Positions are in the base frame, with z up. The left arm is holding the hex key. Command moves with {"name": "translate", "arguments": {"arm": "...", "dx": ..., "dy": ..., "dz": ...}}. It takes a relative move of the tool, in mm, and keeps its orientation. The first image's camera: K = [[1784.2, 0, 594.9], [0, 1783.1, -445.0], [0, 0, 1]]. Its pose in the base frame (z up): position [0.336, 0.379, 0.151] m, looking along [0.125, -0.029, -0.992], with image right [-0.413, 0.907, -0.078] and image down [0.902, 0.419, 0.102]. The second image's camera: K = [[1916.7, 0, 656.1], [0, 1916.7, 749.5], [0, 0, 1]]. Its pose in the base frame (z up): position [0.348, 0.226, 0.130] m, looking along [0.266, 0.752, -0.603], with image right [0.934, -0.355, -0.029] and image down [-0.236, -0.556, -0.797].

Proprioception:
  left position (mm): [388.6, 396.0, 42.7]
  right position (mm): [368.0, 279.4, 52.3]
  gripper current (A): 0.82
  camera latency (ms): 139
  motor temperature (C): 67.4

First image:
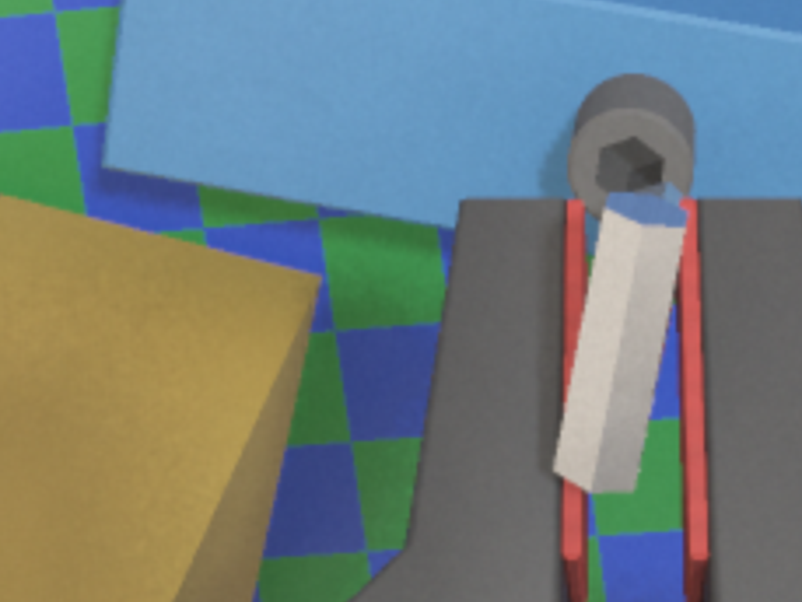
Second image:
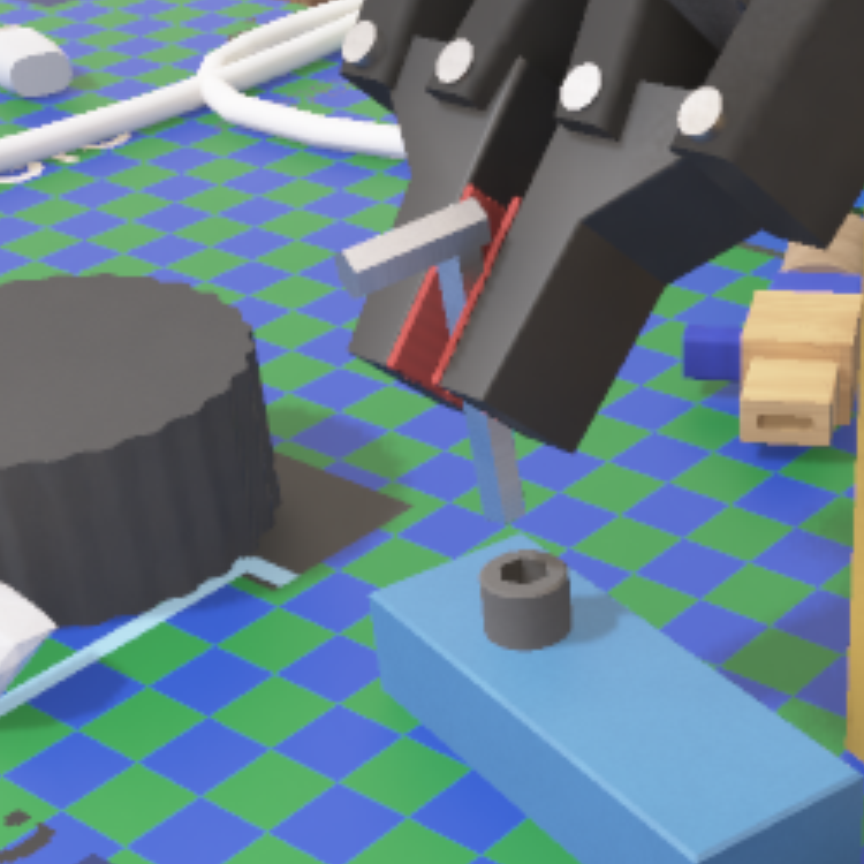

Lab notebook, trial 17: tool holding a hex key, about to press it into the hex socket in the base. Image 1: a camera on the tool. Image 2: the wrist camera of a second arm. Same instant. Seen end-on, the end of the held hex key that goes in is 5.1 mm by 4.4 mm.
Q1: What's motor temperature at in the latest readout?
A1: 67.4 C

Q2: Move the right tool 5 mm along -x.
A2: {"name": "translate", "arguments": {"arm": "right", "dx": -5.0, "dy": 0.0, "dz": 0.0}}

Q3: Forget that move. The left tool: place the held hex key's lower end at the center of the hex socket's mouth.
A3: {"name": "translate", "arguments": {"arm": "left", "dx": 0.9, "dy": -2.5, "dz": -6.1}}
